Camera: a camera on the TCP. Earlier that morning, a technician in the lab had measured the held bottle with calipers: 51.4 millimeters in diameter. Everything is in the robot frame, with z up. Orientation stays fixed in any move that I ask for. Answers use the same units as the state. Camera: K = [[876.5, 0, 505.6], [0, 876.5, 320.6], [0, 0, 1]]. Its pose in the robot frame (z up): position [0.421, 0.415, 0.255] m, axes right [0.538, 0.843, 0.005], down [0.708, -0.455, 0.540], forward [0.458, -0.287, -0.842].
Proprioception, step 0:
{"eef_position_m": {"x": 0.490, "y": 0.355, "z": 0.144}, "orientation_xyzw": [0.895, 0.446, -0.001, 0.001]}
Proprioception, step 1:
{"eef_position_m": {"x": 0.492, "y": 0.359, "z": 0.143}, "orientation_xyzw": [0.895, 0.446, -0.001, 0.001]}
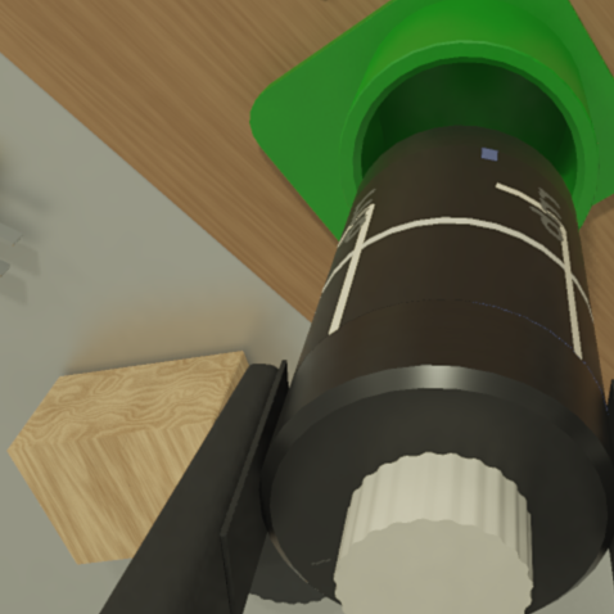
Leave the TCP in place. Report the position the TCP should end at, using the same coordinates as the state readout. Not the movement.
{"x": 0.492, "y": 0.359, "z": 0.143}
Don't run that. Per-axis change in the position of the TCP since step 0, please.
{"x": 0.002, "y": 0.004, "z": -0.001}
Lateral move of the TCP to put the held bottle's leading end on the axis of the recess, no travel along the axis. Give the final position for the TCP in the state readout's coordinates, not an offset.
{"x": 0.487, "y": 0.363, "z": 0.143}
